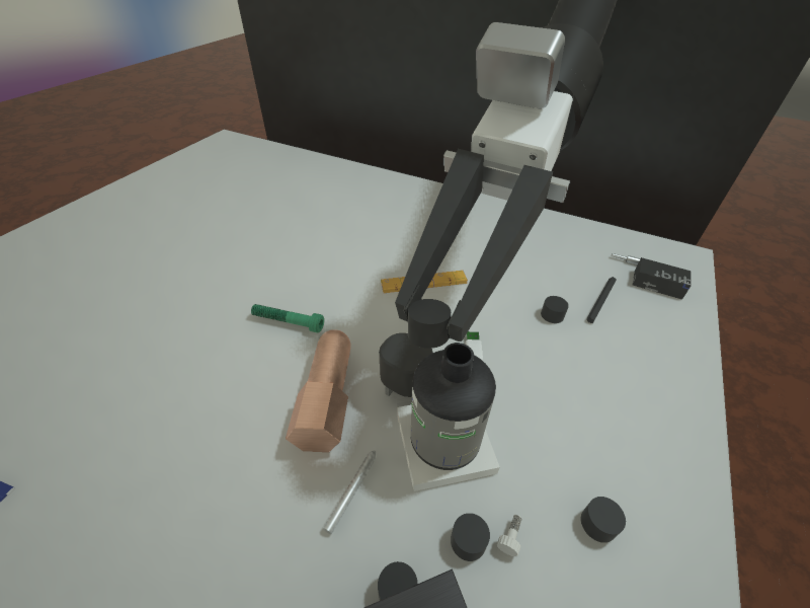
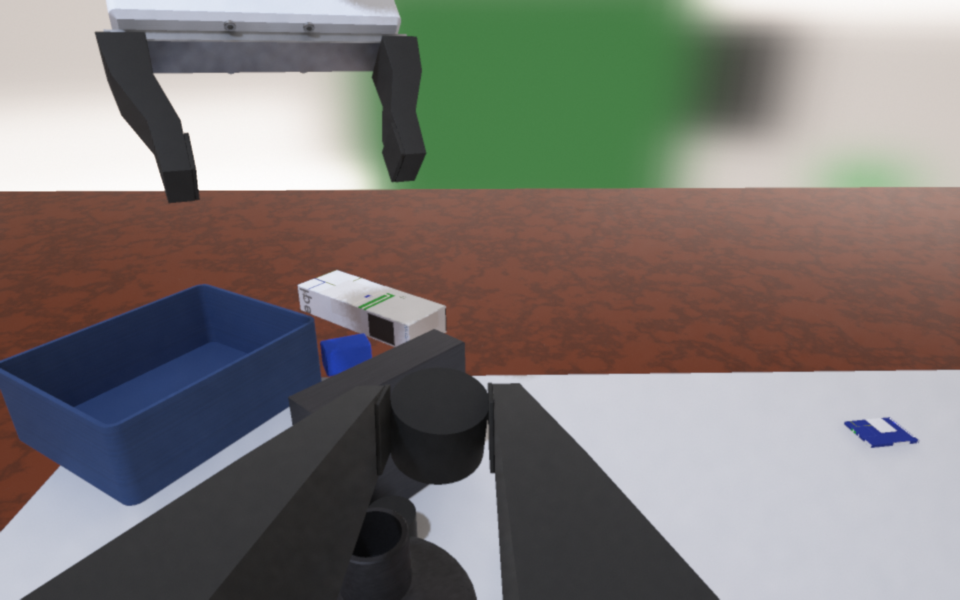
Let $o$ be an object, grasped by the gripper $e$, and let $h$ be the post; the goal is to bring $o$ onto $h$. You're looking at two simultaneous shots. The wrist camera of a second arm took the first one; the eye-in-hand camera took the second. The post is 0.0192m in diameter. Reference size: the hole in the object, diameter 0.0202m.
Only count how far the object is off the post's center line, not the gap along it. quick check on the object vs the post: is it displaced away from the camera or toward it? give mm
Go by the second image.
away from the camera, 7.6 mm
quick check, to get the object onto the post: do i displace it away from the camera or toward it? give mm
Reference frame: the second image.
toward the camera, 7.6 mm
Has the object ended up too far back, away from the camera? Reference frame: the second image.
Yes
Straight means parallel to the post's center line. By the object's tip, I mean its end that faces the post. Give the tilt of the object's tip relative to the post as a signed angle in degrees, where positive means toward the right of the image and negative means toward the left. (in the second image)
-3°
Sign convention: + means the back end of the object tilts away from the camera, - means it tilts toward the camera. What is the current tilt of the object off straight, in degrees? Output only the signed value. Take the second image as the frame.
-8
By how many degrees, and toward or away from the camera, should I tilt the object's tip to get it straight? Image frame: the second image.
8 degrees, toward the camera.
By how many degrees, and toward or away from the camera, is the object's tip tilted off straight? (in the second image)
8 degrees, away from the camera.
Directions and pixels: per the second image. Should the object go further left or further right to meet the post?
left
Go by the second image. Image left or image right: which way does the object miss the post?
Image right
